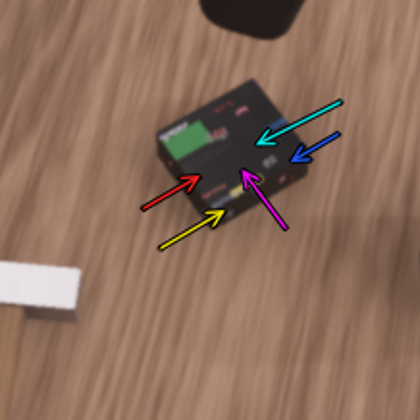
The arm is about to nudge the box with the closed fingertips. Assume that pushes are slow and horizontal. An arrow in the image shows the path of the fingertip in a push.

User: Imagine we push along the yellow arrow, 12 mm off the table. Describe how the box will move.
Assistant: It slides, and turns counterclockwise by about 20° (seen from above).
